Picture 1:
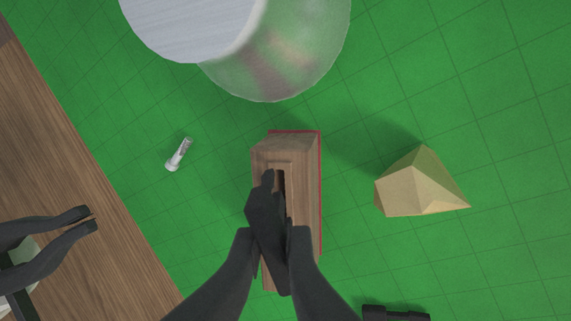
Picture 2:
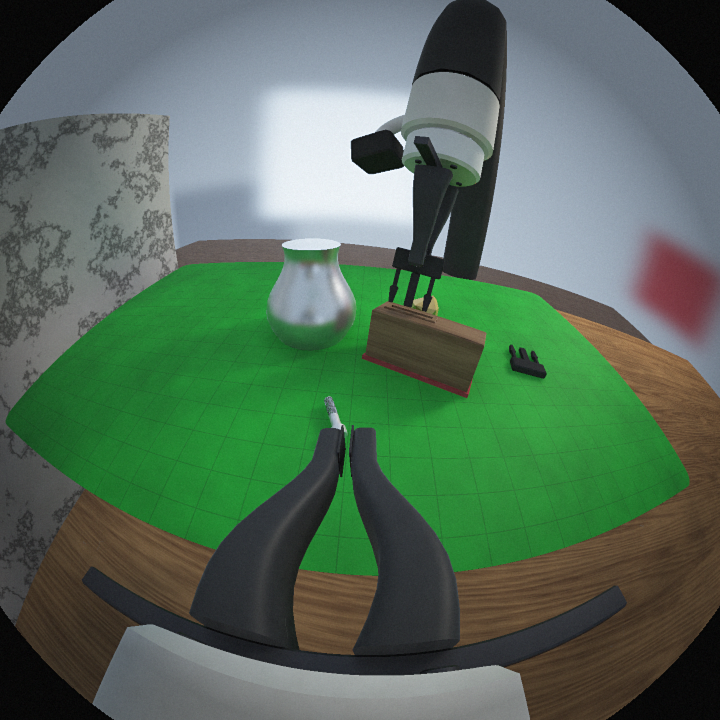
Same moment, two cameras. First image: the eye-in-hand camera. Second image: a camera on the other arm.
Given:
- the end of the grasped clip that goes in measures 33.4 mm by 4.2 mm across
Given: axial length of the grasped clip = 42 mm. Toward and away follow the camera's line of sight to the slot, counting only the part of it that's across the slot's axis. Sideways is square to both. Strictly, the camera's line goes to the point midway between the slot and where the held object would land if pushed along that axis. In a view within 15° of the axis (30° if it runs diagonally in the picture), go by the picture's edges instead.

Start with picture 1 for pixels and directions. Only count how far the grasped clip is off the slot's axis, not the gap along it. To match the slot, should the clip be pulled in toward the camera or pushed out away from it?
Pushed out

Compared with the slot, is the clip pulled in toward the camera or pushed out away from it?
Pulled in

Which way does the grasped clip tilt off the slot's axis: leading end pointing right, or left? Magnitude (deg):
Left, 9.4 deg

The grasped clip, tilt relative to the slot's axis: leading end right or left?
Left

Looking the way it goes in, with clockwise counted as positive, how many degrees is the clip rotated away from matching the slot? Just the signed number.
-15.3

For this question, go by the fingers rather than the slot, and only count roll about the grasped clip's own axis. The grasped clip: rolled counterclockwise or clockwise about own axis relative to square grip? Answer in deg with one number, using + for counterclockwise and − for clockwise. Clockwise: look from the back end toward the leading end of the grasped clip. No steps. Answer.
15.3
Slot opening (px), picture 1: [281, 201]
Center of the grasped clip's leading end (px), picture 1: [279, 196]
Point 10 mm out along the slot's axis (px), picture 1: [276, 211]
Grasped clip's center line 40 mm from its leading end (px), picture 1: [272, 250]
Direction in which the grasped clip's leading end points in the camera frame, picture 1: [0.03, -0.31, 0.95]
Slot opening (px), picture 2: [411, 311]
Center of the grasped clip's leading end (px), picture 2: [407, 306]
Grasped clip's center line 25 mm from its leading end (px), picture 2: [415, 274]
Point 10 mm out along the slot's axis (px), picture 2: [414, 299]
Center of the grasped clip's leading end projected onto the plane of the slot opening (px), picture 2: [406, 310]
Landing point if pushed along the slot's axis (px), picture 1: [280, 194]
